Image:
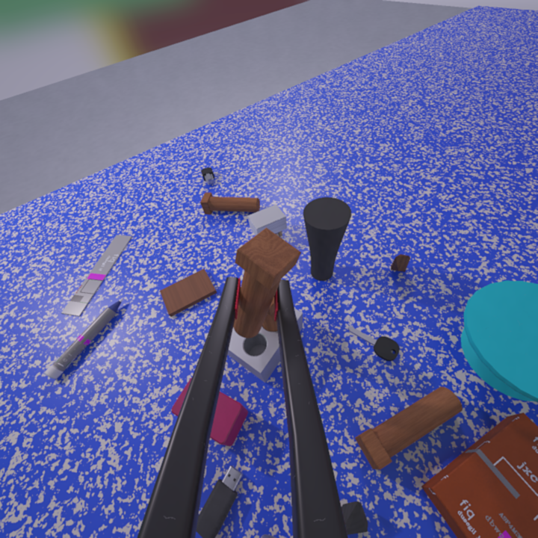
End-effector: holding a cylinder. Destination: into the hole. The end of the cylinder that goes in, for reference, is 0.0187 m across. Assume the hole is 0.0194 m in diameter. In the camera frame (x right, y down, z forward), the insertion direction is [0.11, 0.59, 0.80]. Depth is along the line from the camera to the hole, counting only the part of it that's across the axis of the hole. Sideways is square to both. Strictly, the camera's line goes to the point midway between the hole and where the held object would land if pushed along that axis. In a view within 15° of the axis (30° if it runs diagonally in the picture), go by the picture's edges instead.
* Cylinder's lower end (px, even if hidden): (247, 325)
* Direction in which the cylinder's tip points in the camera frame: [-0.20, 0.60, 0.77]
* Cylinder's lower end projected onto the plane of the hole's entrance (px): (256, 349)
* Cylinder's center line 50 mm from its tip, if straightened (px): (230, 284)
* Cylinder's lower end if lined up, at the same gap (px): (244, 319)
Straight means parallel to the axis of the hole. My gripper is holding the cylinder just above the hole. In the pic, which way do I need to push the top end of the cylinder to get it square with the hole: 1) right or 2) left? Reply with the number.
2
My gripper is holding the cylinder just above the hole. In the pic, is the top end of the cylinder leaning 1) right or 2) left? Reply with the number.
1
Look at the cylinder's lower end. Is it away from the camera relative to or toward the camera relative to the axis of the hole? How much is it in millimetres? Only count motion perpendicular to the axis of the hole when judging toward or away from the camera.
Toward, 4.9 mm
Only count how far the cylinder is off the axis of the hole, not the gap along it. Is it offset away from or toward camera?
Toward
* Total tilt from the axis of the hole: 18°
